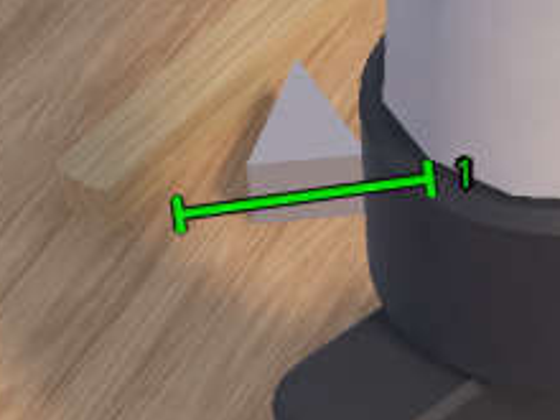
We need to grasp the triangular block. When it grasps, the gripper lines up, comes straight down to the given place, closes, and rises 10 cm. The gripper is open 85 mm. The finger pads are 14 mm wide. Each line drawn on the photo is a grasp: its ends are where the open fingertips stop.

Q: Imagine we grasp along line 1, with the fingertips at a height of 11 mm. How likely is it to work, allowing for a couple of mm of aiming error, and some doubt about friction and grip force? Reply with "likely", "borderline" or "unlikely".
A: likely
